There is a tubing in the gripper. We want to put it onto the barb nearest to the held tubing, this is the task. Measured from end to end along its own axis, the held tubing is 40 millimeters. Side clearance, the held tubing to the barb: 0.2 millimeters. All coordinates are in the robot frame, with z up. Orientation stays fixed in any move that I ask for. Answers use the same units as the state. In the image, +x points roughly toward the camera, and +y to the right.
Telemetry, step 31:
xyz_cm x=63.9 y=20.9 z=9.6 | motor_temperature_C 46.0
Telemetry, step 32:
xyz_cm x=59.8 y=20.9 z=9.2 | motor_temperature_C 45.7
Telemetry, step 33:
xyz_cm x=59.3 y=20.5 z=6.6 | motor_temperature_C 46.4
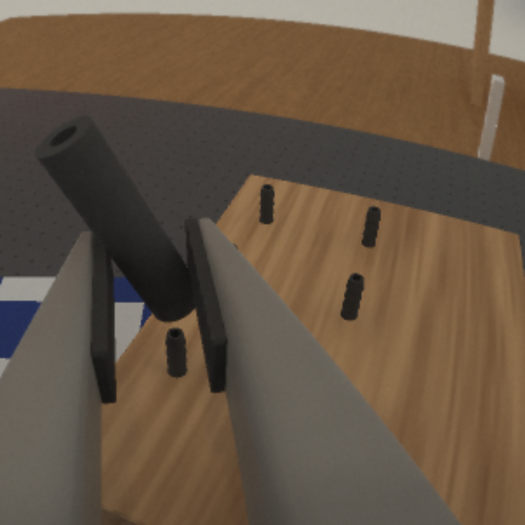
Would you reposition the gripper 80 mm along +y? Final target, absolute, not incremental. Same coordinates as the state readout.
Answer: x=59.3 y=28.5 z=6.6
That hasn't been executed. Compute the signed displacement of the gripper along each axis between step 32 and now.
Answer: x=-0.5 y=-0.4 z=-2.6
